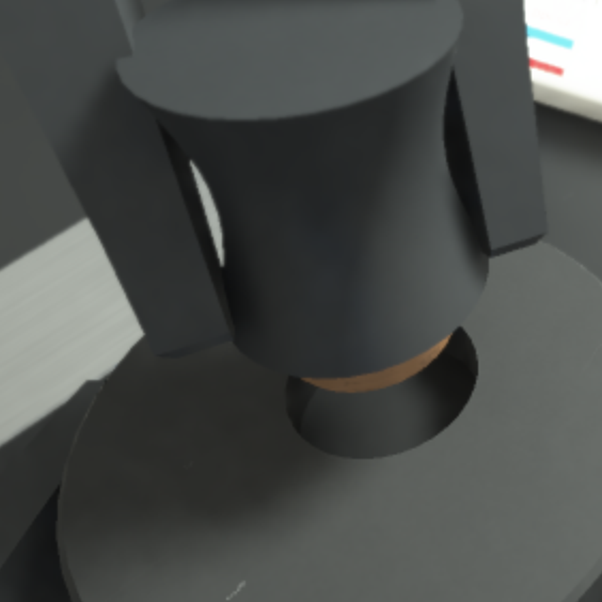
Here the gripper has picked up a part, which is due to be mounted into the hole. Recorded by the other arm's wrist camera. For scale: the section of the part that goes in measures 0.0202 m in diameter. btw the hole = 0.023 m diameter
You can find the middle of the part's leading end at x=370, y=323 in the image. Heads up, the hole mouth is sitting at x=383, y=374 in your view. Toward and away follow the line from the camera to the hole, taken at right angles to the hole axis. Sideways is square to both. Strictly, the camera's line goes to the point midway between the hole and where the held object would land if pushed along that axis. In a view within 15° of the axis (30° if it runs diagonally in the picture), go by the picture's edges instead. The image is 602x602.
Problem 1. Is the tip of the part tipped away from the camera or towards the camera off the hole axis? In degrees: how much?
0.0°
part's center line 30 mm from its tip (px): x=315, y=102
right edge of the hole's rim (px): x=474, y=347
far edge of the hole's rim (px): x=367, y=309
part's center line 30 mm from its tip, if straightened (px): x=315, y=102
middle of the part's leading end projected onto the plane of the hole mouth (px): x=383, y=374
